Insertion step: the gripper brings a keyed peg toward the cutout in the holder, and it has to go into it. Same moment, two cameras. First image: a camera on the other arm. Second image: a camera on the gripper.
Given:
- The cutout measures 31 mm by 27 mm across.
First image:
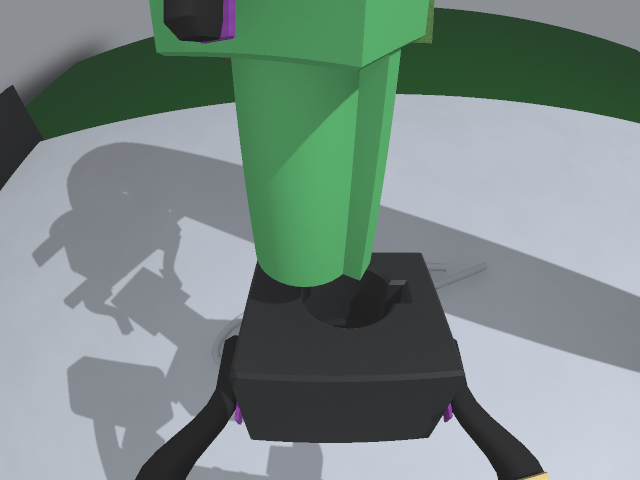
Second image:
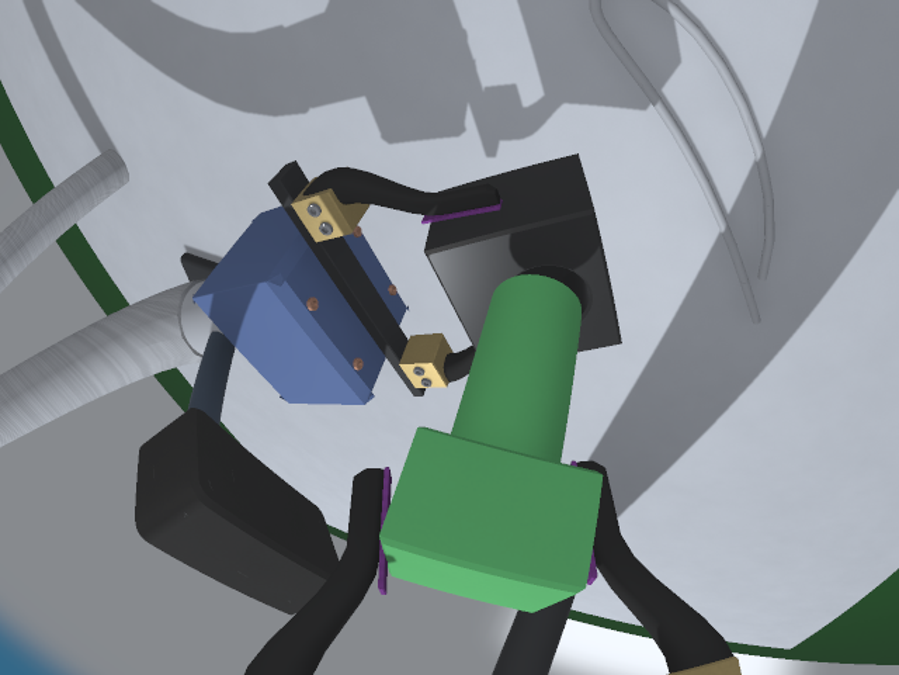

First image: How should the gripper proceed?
Tilt the keyed peg's back end 11° further from the camera, pivoting on its tip. Turn it 27° anticlockwise, as seen from its back end. Shift the keyed peg 11.9 mm to the right and 1.2 mm further from the camera. Then slide it straight in.
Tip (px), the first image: [305, 250]
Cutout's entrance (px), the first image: [347, 291]
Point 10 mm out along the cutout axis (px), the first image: [349, 263]
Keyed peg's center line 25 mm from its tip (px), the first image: [303, 167]
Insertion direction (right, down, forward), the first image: [-0.01, 0.84, 0.55]
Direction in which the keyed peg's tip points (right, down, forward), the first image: [-0.02, 0.72, 0.69]
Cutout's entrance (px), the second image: [547, 301]
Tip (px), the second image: [536, 307]
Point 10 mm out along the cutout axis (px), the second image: [548, 323]
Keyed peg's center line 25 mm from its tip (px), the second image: [521, 380]
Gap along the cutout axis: 14.9 mm
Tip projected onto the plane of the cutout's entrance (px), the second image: [534, 273]
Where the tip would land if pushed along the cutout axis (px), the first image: [305, 293]
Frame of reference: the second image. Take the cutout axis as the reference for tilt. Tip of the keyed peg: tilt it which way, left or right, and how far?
10° to the left
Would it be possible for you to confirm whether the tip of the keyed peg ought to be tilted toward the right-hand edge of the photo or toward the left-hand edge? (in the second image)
It ought to be tilted toward the left-hand edge.
